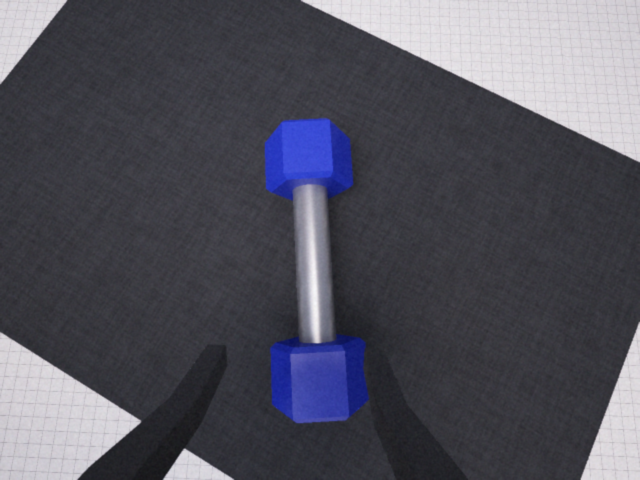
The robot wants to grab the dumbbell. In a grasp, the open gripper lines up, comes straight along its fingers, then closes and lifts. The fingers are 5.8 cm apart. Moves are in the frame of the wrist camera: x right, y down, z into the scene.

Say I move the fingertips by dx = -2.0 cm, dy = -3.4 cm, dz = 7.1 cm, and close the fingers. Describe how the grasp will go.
A finger hits the dumbbell on the way in.

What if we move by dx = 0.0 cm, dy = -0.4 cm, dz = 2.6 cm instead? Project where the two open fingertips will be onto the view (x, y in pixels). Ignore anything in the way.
(242, 329) and (356, 331)

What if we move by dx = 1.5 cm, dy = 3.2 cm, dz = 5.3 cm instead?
(278, 376) and (376, 379)

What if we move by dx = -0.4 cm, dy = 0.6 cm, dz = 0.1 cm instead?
(217, 369) and (353, 372)

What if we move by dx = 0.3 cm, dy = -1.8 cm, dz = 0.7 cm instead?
(237, 311) and (368, 313)

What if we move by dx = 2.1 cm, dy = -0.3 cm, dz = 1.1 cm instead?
(279, 339) and (406, 342)

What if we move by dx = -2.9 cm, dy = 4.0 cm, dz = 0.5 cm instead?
(162, 443) and (295, 446)

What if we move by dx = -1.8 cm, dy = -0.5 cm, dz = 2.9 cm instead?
(207, 326) and (320, 328)

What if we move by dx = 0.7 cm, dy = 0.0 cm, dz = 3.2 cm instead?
(258, 333) and (369, 335)
